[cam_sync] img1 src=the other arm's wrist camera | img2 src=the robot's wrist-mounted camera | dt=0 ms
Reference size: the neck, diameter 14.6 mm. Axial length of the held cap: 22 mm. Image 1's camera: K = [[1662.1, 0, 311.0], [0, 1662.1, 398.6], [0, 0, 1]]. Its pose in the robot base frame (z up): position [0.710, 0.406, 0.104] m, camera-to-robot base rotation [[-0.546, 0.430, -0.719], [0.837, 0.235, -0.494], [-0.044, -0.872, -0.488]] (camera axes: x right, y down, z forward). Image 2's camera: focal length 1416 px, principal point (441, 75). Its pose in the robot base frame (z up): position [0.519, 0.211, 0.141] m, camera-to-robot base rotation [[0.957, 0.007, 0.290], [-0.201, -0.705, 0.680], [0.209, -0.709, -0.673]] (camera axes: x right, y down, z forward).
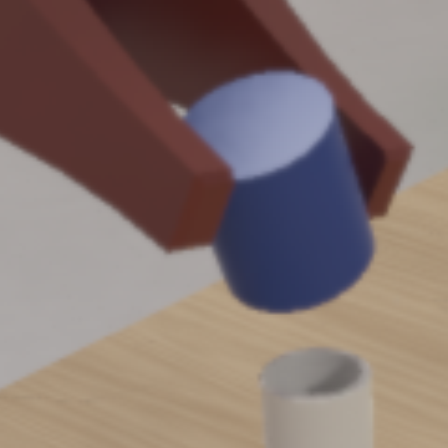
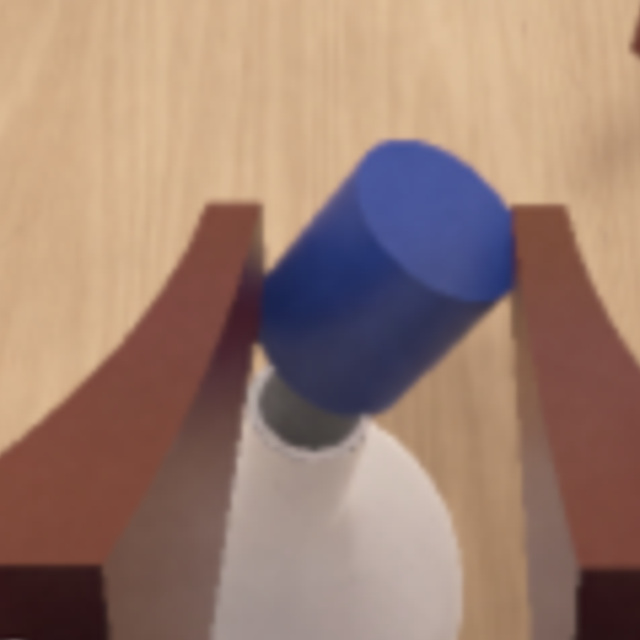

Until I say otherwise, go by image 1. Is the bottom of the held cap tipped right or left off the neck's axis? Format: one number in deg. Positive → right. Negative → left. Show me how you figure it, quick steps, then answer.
Bottom at (300, 260)
20 mm back along its center line: (256, 136)
If it were straight, that would be at (292, 108)
The difference has a component of 36.9 px left
At about 8.38 px/mm, that's 36.9 / 8.38 = 4.4 mm
Its back end leans asin(4.4 / 20) = 13° that way, so its bottom points right
Answer: 13

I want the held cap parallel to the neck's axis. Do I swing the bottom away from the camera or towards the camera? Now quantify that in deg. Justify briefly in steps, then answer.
If it were straight, the held cap would be seen about 66° from end-on
It's seen about 50° from end-on
Its back end leans 66 - 50 = 16° towards the camera, so its bottom points away from the camera
Answer: 16 deg towards
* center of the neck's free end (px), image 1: (315, 372)
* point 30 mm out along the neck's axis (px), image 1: (305, 155)
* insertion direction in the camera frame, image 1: [0.04, 0.87, 0.49]
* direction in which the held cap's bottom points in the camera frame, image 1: [0.25, 0.67, 0.70]
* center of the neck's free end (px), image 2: (310, 404)
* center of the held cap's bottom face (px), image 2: (332, 337)
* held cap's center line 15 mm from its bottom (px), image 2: (406, 256)
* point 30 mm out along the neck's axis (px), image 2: (354, 239)
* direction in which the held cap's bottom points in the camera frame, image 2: [-0.54, 0.64, 0.54]
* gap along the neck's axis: 15.6 mm
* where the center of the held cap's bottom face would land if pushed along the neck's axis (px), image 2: (310, 417)
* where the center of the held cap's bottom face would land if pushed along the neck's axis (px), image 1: (305, 368)

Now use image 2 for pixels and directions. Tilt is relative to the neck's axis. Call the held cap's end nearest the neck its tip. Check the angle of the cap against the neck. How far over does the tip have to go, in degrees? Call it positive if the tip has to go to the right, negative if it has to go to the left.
+20°

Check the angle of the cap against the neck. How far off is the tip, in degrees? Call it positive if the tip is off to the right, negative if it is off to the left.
-20°
